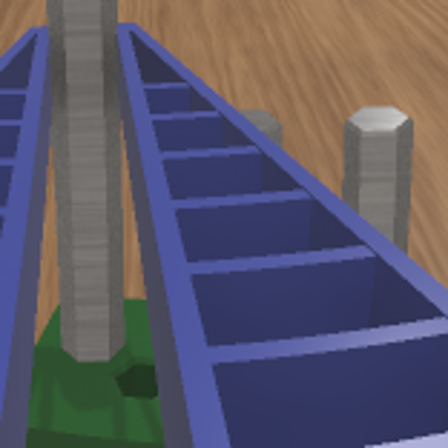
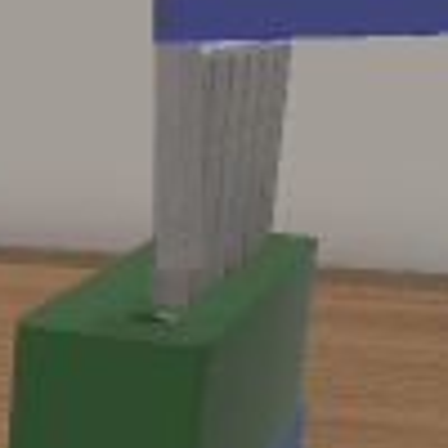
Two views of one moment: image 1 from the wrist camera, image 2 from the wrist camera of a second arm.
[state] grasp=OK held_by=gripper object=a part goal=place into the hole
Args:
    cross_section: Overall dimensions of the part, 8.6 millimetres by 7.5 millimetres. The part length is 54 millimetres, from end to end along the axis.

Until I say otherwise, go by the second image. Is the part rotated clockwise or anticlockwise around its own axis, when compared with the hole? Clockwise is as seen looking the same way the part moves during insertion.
Anticlockwise
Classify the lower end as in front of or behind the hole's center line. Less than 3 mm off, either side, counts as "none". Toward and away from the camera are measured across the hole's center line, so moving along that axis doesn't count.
In front
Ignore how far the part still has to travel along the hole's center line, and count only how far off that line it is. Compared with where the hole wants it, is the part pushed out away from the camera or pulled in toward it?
Pulled in
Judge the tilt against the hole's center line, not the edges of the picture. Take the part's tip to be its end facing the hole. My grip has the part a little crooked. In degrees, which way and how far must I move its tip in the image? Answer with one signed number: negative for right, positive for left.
5°
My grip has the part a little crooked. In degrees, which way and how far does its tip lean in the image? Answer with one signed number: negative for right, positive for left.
-5°
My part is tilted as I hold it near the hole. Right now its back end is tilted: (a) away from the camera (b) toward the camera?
a
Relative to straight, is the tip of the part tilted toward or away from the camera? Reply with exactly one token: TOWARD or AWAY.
TOWARD
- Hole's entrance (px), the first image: (143, 377)
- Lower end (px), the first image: (93, 348)
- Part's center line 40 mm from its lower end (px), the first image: (84, 82)
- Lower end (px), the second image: (177, 271)
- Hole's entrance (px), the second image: (149, 317)
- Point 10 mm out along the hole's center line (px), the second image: (154, 260)
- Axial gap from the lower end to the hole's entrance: 9.5 mm
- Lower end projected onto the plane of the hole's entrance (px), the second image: (172, 326)
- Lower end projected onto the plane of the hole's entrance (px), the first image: (98, 396)
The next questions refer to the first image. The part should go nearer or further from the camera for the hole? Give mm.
Further, 3.3 mm.
